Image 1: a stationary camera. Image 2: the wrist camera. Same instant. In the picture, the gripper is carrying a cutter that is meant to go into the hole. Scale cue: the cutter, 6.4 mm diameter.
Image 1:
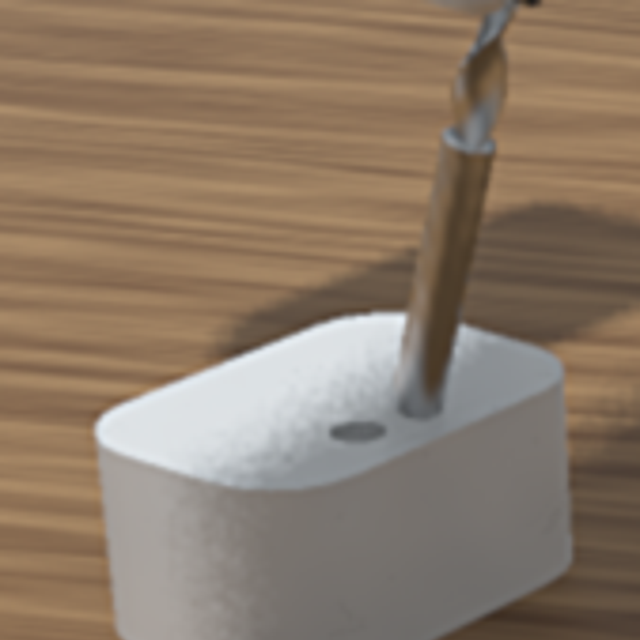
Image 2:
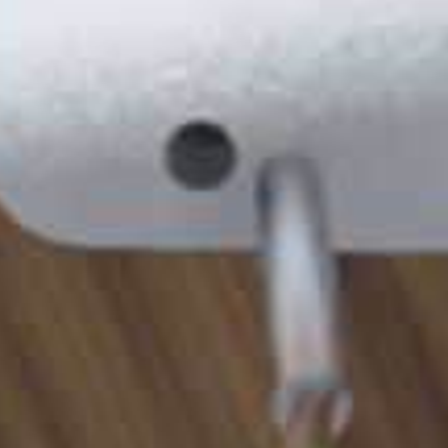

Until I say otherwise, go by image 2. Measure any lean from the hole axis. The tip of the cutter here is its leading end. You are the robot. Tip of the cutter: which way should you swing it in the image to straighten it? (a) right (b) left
a

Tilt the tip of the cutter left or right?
Right

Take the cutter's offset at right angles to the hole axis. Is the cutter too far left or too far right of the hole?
right

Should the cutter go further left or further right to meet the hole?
left

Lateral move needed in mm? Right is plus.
-8.2 mm

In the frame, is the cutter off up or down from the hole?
down

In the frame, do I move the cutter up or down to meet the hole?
up

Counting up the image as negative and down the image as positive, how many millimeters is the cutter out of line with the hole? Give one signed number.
+1.9 mm

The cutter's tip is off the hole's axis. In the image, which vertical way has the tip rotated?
Up

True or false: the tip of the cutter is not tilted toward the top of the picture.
False
